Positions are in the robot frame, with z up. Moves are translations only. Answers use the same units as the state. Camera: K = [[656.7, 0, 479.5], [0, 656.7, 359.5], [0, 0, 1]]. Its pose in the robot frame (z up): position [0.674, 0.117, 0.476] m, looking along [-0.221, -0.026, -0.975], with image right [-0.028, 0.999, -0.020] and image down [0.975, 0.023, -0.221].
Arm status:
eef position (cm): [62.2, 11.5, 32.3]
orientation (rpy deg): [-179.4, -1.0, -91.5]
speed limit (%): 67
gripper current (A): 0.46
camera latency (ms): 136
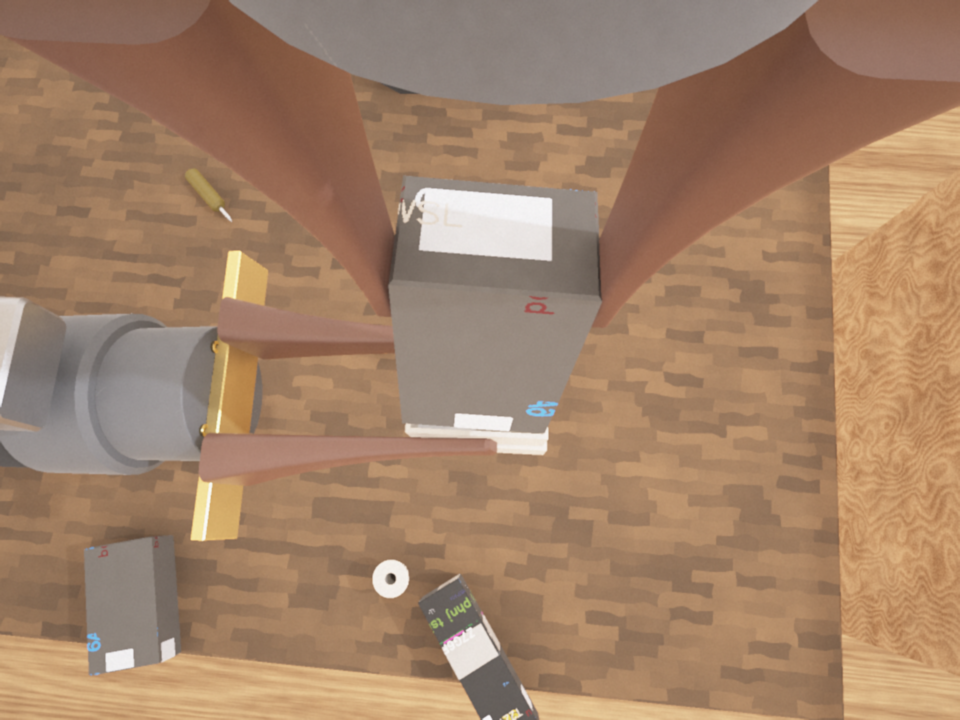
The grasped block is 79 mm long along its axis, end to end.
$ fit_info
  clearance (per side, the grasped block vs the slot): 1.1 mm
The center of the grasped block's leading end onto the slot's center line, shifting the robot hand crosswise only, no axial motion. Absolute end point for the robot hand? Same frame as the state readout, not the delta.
[61.8, 11.5, 32.3]
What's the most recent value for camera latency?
136 ms
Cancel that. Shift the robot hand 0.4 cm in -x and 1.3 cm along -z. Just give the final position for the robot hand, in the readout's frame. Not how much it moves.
[61.8, 11.5, 31.0]
